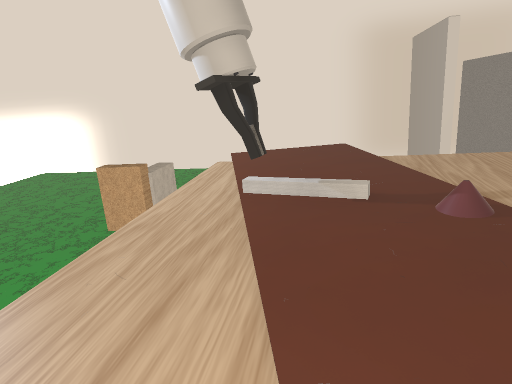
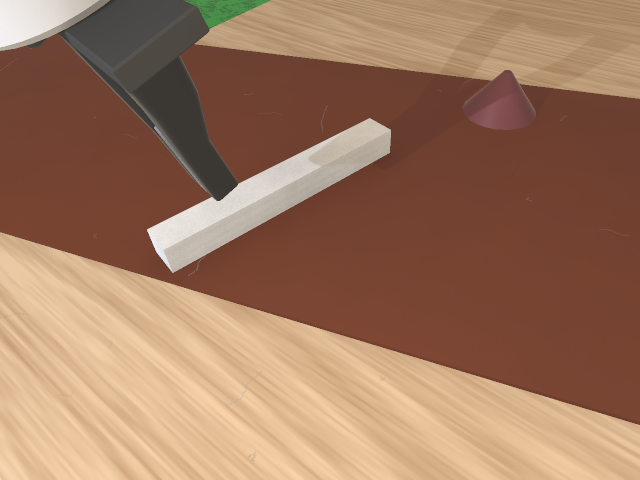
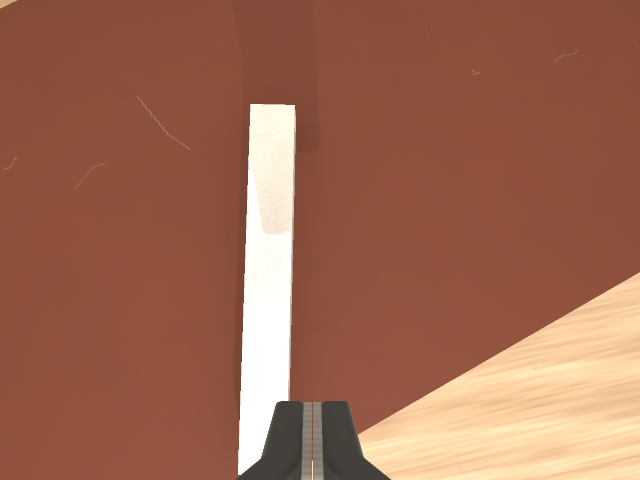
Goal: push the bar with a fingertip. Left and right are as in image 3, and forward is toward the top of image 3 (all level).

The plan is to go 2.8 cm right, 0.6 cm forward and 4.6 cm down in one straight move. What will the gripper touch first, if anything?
The table
